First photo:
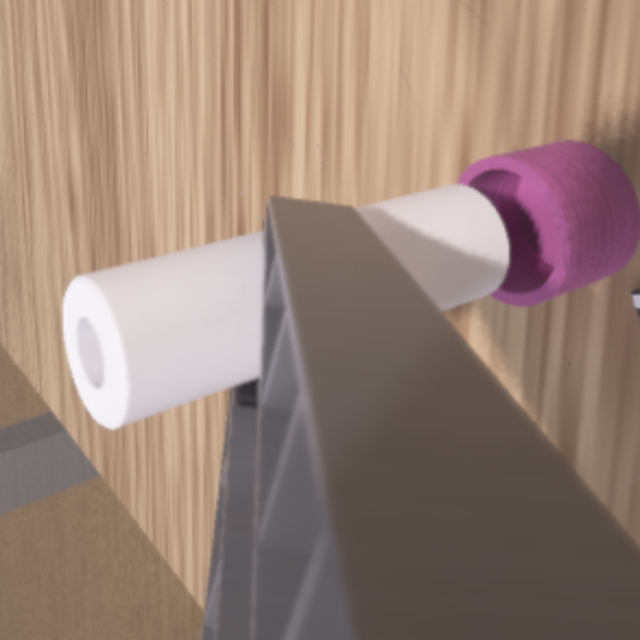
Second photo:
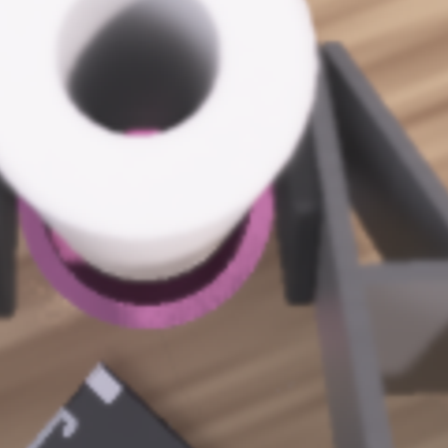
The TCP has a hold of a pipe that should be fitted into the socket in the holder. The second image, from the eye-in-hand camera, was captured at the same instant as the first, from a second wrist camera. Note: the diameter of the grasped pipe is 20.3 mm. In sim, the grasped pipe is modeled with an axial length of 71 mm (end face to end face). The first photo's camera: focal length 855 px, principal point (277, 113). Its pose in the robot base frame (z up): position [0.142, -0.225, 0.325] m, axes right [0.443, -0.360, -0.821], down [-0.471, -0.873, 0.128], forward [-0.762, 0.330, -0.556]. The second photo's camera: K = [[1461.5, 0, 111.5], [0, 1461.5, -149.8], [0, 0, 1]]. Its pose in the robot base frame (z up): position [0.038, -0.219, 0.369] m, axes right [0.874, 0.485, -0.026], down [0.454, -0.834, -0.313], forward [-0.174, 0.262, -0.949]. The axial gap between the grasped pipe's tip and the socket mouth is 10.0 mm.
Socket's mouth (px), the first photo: (505, 231)
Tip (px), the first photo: (464, 240)
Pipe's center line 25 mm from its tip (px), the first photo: (355, 273)
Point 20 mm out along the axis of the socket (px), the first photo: (426, 255)
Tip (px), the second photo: (144, 177)
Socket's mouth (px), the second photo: (145, 194)
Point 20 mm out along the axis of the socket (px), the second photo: (144, 176)
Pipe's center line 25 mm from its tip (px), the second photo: (142, 148)
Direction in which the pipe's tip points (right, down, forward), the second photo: [0.03, 0.31, 0.95]
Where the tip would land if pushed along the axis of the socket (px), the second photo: (144, 186)
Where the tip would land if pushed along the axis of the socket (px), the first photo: (501, 229)
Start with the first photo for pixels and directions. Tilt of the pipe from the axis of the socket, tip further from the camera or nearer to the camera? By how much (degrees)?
0°
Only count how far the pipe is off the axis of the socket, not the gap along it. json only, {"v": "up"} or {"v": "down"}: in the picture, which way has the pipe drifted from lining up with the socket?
{"v": "up"}
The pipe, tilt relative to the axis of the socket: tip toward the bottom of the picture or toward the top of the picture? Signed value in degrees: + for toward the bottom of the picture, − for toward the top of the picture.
0
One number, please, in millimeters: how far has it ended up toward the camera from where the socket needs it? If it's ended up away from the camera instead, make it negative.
-0.6 mm
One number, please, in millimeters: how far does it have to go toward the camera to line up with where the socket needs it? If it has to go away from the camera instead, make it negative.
+0.6 mm
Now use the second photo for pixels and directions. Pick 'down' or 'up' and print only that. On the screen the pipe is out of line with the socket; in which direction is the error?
up
